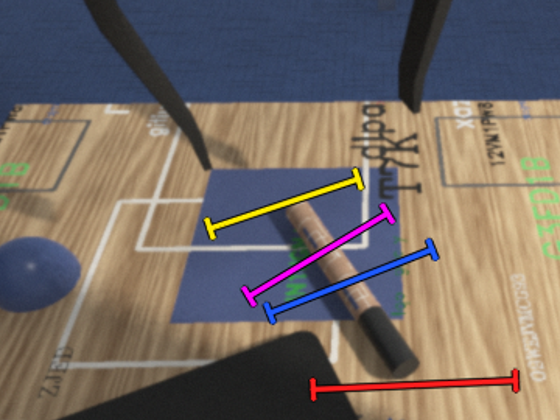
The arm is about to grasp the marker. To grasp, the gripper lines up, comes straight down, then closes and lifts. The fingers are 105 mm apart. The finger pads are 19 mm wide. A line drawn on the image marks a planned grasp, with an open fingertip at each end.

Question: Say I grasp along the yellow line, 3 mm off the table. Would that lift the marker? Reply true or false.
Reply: false
